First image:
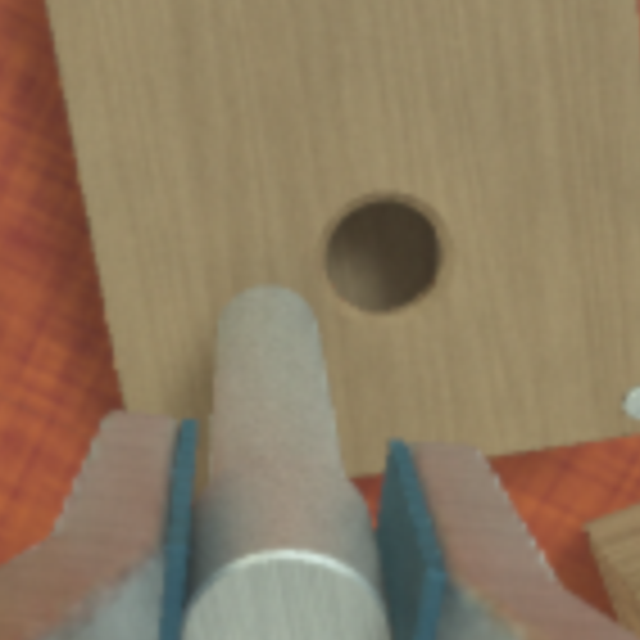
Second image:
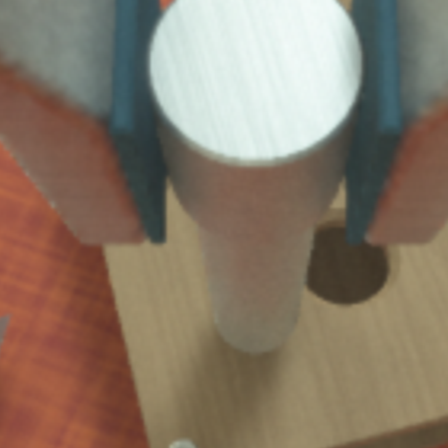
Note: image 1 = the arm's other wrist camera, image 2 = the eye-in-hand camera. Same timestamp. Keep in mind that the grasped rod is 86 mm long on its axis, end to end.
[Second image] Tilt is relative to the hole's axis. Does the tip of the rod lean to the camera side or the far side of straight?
It leans to the far side, by 6.0°.

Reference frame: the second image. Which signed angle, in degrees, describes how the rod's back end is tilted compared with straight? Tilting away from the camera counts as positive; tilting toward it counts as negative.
-6.0°

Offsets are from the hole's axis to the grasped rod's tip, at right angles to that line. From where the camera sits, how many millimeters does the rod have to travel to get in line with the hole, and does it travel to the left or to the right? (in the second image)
14.9 mm, to the right

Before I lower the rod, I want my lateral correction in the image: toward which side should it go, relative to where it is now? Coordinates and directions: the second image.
The right.

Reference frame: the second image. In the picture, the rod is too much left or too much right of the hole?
Too much left

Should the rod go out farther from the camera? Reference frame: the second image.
Yes

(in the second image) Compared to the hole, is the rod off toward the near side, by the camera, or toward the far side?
Toward the near side, 14.3 mm.

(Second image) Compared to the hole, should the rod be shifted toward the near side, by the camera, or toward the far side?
Toward the far side, 14.3 mm.
